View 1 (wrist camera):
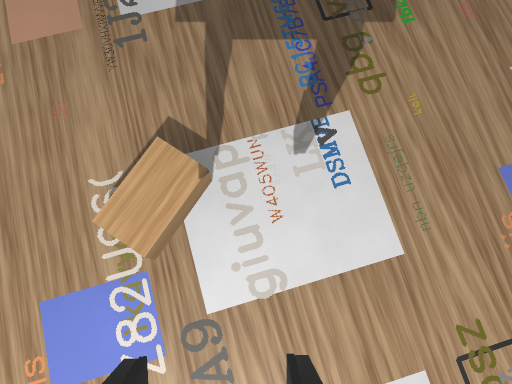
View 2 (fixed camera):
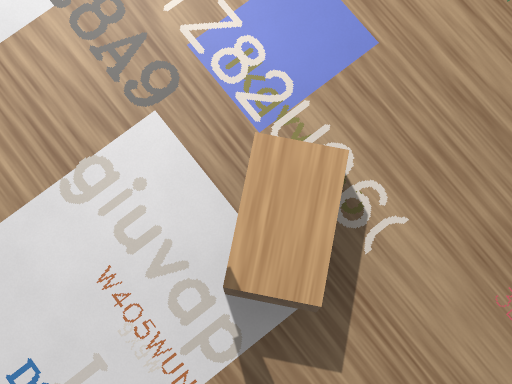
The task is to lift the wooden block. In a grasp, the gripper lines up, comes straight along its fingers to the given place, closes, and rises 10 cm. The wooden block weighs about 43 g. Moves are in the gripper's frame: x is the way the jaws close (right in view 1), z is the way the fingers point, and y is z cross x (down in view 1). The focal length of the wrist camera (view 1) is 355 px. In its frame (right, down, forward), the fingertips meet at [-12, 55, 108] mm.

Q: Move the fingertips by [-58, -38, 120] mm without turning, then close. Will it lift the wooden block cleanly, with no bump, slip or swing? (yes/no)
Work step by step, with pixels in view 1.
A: Open fingertips: [105, 199] and [173, 198]
Their height above the table: 26 mm
Way in: a finger hits the wooden block at [175, 207].
Answer: no

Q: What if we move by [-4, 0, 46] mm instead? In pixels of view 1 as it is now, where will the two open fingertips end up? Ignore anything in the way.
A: [168, 307] and [265, 305]

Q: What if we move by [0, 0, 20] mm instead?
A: [163, 339] and [280, 336]

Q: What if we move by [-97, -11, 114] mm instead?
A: [39, 245] and [108, 244]
